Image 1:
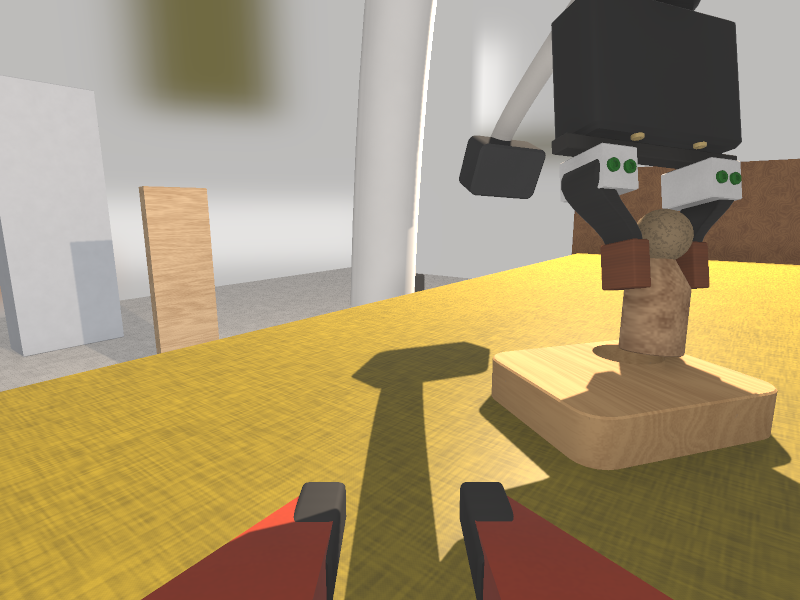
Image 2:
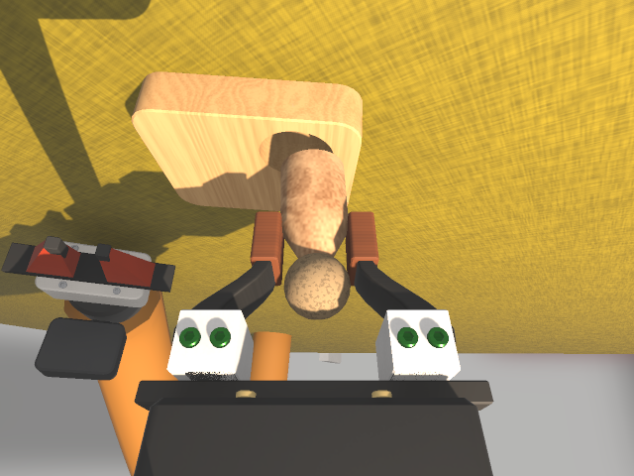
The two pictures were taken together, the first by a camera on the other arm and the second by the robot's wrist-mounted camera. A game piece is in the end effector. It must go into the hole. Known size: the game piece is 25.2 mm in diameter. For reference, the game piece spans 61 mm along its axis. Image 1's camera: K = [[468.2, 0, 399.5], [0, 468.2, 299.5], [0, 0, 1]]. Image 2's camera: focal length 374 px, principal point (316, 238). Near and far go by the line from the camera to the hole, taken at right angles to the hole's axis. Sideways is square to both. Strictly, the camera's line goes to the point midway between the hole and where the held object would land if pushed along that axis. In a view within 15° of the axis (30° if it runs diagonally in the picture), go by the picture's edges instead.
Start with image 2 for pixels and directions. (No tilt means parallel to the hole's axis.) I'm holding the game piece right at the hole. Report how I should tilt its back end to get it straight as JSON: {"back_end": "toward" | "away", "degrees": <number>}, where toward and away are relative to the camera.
{"back_end": "away", "degrees": 6}
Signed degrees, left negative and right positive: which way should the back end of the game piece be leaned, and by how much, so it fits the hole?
-5°
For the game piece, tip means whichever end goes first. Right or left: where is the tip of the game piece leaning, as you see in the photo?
left
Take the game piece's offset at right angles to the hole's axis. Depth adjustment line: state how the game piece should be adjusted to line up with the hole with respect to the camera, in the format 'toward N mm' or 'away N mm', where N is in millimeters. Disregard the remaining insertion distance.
toward 5.4 mm
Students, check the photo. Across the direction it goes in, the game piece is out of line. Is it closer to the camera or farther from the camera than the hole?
Farther
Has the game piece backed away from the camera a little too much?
Yes
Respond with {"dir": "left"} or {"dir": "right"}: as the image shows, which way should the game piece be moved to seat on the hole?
{"dir": "left"}
